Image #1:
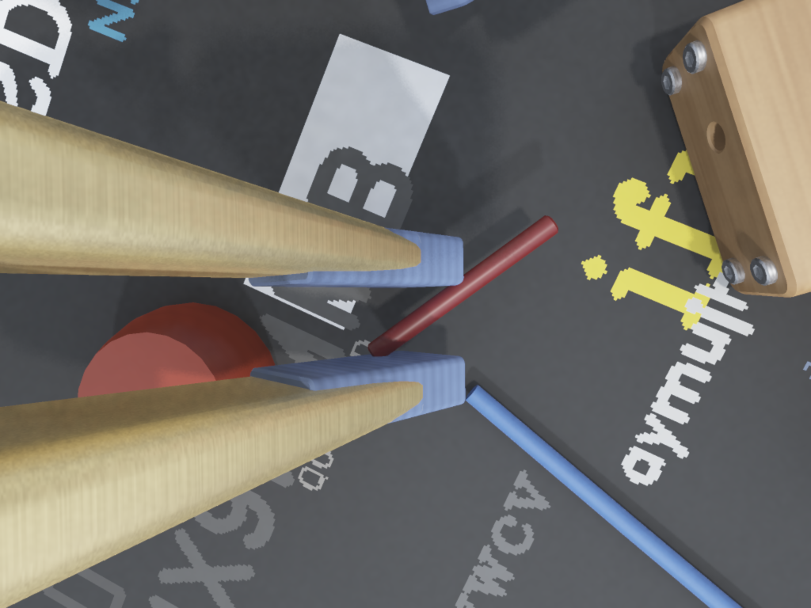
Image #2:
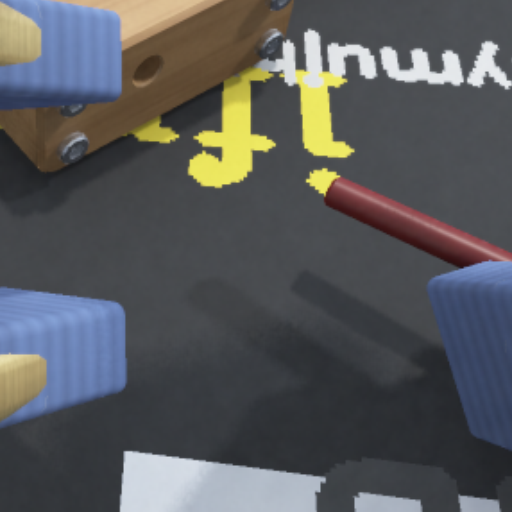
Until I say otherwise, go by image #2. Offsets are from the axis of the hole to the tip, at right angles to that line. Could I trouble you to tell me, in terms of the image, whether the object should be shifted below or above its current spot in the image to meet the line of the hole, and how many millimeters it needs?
Below, 4.4 mm

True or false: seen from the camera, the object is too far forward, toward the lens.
False

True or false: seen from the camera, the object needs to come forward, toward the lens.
True

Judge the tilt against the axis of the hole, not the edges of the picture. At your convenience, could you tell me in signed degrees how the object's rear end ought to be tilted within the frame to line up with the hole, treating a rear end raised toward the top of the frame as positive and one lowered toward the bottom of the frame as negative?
-16°

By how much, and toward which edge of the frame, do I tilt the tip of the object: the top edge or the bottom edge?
16° toward the top edge

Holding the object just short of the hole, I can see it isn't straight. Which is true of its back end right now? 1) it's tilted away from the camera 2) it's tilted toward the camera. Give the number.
1

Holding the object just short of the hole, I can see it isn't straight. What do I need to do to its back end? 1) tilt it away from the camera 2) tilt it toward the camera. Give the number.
2
